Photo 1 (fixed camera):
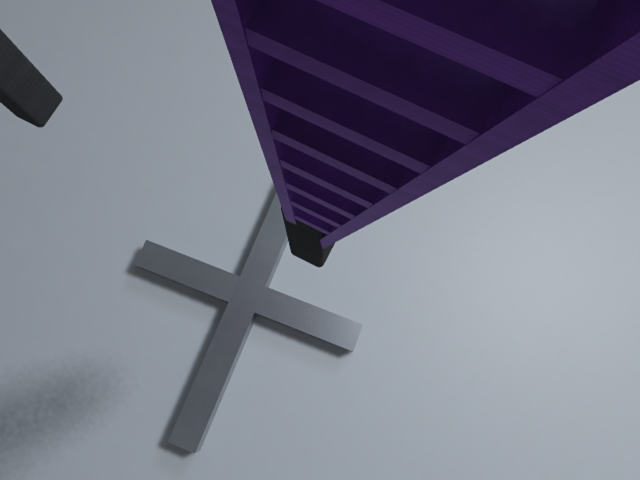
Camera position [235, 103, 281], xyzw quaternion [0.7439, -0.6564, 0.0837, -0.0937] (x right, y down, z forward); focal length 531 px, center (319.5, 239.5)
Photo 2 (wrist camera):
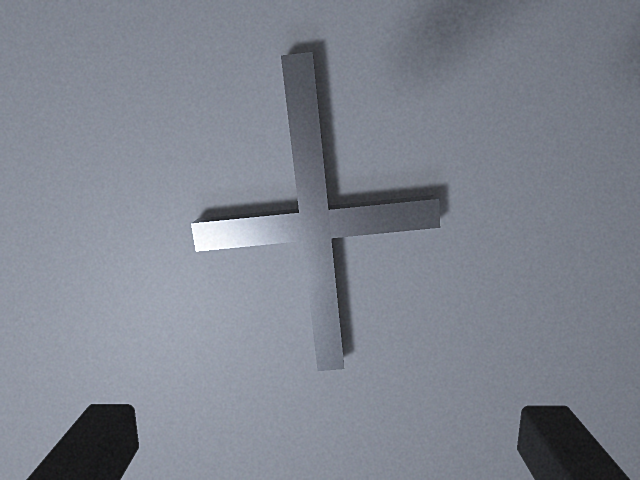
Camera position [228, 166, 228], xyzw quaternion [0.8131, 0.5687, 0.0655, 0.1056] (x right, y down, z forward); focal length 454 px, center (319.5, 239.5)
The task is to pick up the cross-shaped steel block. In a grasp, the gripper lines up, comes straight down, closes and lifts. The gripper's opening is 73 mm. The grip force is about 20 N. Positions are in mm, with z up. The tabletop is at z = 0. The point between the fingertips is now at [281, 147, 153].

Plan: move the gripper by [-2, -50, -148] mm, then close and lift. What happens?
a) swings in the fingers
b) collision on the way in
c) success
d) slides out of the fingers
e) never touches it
b

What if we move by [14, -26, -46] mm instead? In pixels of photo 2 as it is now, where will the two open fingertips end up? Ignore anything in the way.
[143, 391] and [383, 392]

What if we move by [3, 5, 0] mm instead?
[167, 429] and [547, 431]
